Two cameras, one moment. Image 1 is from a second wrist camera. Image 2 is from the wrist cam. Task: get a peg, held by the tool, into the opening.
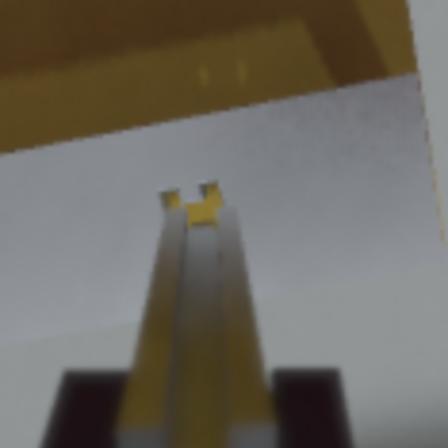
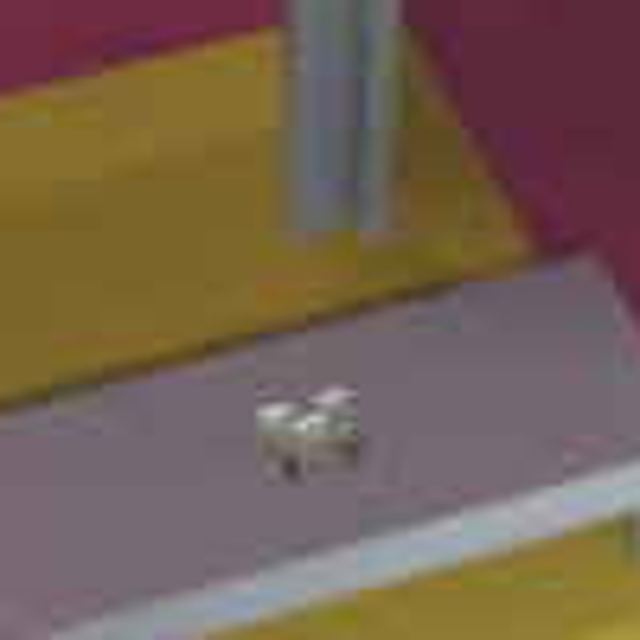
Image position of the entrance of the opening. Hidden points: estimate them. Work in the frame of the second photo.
[315, 435]

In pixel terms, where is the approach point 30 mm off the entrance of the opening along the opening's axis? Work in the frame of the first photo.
[170, 247]

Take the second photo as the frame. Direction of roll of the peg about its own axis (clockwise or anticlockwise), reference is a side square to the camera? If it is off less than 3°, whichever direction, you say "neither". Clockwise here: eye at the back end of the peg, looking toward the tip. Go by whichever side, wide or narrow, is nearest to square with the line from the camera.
Anticlockwise

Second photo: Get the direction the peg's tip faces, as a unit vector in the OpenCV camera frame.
[0.01, 0.75, 0.66]

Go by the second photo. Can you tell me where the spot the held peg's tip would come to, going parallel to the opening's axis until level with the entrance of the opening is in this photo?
[356, 421]

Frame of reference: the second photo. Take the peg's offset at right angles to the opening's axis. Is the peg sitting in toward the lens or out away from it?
out

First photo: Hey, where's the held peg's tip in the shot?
[202, 241]

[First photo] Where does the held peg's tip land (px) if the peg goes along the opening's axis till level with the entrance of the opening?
[223, 208]

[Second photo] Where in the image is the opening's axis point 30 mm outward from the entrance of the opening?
[289, 240]

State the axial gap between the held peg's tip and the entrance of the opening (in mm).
32.3

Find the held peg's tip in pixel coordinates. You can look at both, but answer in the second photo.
[333, 208]

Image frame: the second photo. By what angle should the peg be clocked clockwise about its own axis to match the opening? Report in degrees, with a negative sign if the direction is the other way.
-11

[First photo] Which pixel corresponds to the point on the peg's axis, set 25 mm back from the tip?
[202, 281]

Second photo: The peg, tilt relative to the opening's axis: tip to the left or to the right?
Left

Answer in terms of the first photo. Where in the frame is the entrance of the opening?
[194, 215]

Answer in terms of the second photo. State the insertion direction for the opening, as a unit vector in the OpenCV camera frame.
[0.11, 0.74, 0.66]

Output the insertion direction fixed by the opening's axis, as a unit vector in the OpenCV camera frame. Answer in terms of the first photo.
[0.00, -0.32, 0.95]

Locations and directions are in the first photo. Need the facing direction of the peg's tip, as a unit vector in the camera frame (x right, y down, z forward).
[-0.10, -0.33, 0.94]

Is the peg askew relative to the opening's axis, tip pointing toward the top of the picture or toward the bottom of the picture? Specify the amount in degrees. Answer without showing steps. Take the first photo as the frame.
1° up

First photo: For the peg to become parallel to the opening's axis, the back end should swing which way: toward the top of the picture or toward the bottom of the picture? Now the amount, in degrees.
1° up
